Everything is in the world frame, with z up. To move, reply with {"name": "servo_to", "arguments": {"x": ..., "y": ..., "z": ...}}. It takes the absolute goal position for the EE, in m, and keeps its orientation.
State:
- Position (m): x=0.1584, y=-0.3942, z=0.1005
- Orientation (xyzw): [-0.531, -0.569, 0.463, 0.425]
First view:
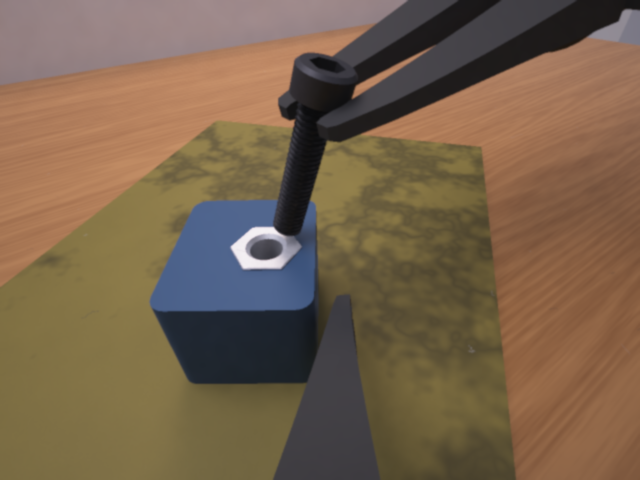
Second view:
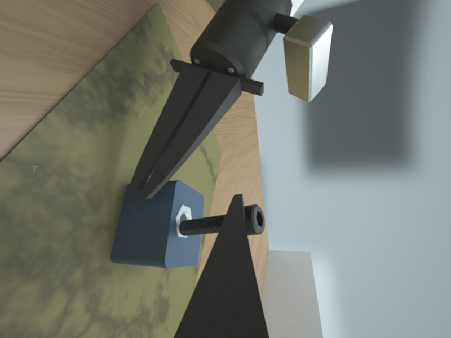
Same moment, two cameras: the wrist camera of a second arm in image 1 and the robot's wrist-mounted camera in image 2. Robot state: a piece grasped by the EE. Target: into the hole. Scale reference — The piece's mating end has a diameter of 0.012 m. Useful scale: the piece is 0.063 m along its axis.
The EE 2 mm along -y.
{"name": "servo_to", "arguments": {"x": 0.1584, "y": -0.3962, "z": 0.1005}}
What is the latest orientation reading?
[-0.531, -0.569, 0.463, 0.425]
